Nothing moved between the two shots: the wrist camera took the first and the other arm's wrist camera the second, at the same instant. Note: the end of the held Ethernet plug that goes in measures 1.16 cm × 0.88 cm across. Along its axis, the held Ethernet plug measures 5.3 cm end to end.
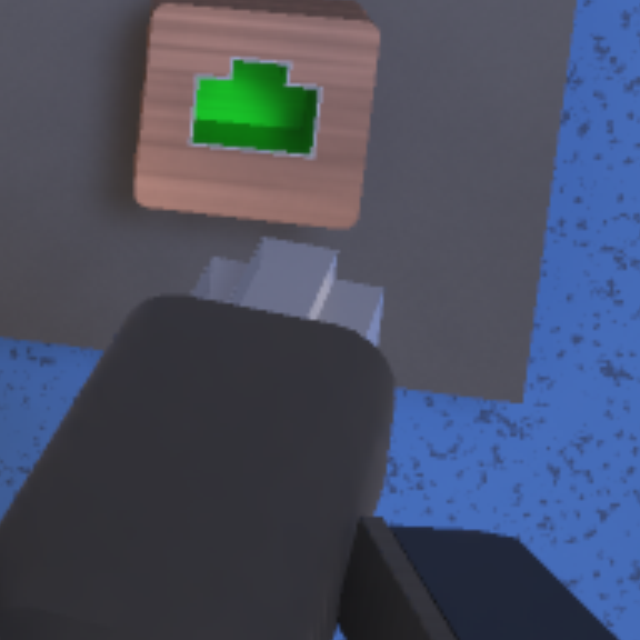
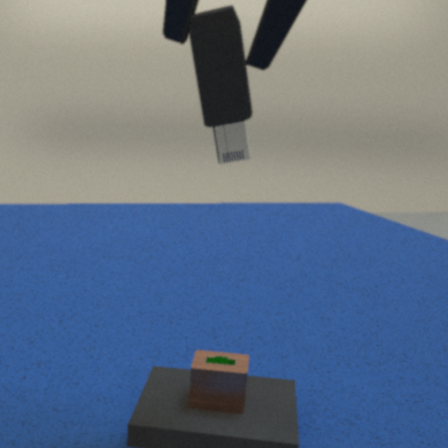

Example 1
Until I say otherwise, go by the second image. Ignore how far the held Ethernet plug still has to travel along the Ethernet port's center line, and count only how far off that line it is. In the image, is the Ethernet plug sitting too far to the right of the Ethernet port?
No
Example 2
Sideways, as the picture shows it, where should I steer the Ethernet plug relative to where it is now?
Further right
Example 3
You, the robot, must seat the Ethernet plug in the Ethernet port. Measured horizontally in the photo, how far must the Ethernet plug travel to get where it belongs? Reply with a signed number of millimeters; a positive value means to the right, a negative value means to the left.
+1 mm
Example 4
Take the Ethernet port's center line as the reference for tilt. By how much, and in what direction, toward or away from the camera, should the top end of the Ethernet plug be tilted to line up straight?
10.9° away from the camera
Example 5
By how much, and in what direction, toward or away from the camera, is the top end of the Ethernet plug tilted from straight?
10.9° toward the camera
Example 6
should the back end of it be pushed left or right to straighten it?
right
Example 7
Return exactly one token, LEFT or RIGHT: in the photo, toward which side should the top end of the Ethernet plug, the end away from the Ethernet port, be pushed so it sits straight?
RIGHT
